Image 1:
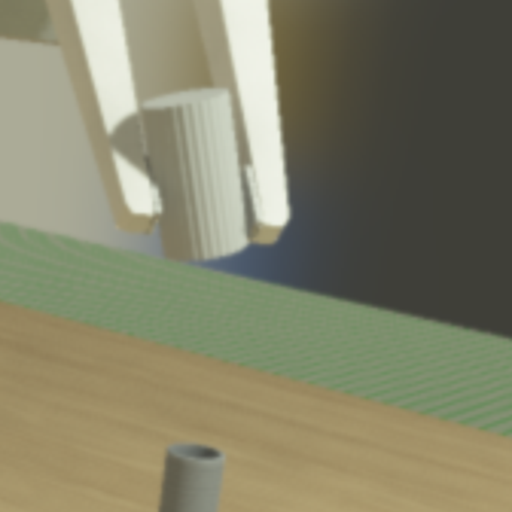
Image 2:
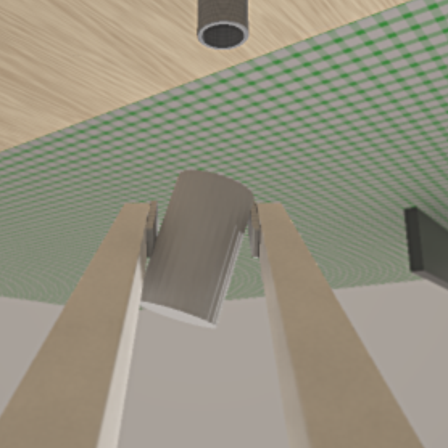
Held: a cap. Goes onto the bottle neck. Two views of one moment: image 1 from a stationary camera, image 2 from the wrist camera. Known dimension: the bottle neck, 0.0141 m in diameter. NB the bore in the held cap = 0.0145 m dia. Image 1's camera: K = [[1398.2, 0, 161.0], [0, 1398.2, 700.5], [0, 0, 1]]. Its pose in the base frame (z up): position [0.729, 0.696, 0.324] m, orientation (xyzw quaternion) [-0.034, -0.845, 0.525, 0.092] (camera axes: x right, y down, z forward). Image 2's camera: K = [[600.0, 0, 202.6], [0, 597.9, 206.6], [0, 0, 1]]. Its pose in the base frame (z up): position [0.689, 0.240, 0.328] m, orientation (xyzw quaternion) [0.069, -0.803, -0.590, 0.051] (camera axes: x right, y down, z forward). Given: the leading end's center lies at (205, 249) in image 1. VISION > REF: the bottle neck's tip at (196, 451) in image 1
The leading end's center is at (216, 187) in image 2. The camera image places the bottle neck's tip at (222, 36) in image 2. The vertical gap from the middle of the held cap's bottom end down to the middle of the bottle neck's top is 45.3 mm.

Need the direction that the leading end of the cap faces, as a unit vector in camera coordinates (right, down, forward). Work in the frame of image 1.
[0.16, 0.85, 0.51]
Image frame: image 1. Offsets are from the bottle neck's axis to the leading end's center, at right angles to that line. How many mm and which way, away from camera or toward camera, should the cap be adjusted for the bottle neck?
4 mm toward the camera.
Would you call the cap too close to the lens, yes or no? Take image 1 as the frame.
No
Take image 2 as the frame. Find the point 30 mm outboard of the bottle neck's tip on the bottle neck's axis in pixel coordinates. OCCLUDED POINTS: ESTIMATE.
(224, 137)
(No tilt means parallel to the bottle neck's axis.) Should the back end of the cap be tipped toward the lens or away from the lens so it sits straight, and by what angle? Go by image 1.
Away from the lens, 6°
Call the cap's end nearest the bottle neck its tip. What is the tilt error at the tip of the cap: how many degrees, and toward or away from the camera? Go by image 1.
6° away from the camera
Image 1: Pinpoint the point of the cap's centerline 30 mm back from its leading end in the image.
(185, 107)
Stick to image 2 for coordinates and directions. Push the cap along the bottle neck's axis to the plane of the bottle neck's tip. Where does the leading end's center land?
(215, 25)
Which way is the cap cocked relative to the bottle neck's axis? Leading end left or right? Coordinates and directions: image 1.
right
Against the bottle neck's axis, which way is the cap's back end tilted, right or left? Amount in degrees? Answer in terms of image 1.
left, 16°
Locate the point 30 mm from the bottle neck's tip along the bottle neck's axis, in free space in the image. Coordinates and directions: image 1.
(213, 323)
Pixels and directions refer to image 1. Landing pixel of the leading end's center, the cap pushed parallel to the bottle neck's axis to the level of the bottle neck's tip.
(180, 444)
